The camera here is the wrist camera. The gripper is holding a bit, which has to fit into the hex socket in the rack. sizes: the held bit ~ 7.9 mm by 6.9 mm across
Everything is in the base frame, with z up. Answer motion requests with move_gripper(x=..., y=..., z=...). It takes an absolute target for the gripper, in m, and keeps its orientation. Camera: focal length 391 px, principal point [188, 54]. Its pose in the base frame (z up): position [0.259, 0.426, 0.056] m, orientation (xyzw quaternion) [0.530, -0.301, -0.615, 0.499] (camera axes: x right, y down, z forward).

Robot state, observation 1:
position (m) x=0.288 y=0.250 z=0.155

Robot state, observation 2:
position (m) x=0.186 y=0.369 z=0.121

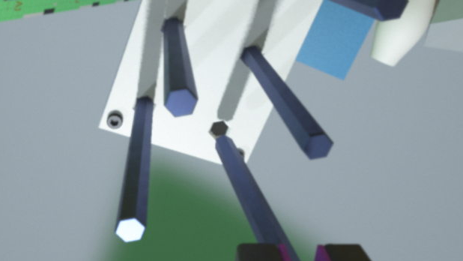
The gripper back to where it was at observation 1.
move_gripper(x=0.288, y=0.250, z=0.155)

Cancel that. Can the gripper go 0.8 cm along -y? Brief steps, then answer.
Now at x=0.186 y=0.369 z=0.121
Move by x=0.000 y=-0.008 z=0.000
x: 0.186 + 0.000 = 0.186
y: 0.369 - 0.008 = 0.361
z: 0.121 + 0.000 = 0.121
So: move_gripper(x=0.186, y=0.361, z=0.121)
